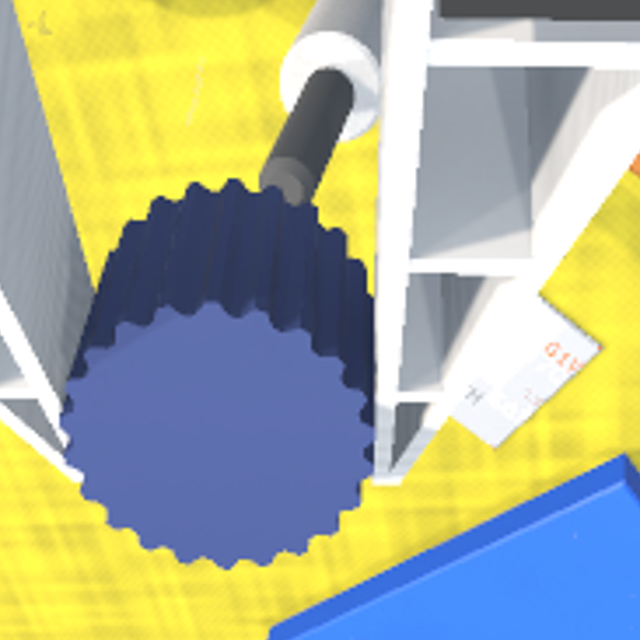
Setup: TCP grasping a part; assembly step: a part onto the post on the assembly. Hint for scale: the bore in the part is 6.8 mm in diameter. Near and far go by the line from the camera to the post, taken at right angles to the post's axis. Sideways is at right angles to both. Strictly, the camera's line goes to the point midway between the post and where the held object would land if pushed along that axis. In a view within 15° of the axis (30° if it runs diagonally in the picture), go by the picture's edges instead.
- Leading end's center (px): x=238, y=313
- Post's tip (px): x=284, y=190
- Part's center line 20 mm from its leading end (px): x=222, y=427
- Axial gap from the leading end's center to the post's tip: 24.3 mm
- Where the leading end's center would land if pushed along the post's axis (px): x=289, y=202
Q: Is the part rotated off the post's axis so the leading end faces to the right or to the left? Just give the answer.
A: Left
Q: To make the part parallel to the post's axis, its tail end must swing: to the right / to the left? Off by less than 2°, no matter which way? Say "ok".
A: Left
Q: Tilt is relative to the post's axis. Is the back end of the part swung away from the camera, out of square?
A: No
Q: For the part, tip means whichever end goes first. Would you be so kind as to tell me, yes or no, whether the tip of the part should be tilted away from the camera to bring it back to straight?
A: No
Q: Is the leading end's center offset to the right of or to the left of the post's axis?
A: Right
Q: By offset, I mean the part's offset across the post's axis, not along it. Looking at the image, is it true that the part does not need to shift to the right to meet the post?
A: Yes
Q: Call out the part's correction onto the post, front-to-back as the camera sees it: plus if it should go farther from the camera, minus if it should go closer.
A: -1.0 mm
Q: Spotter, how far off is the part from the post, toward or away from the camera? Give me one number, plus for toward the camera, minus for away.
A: -1.0 mm
